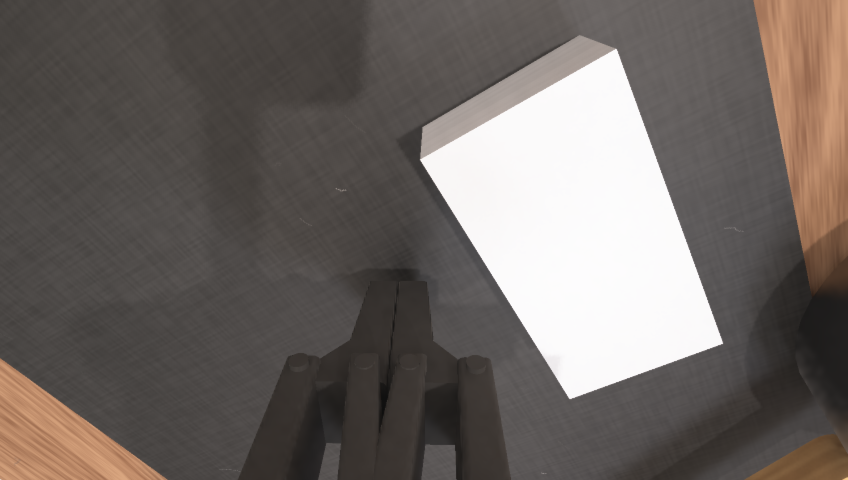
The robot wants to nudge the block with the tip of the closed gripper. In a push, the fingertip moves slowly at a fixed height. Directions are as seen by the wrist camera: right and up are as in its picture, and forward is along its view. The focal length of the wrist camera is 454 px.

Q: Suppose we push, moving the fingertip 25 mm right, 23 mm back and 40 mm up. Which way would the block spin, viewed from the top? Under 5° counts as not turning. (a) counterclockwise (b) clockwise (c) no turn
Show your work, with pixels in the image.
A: The push goes from (399, 309) to (489, 171).
In the image, it goes mostly up.
The center of mass is at (574, 236). Projected to the push's height, it's at (570, 229).
The push's line passes left of the center of mass.
Pushing up, left of the center of mass, turns it clockwise.
Answer: b

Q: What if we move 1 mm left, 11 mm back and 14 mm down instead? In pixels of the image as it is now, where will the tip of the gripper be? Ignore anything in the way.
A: (392, 364)
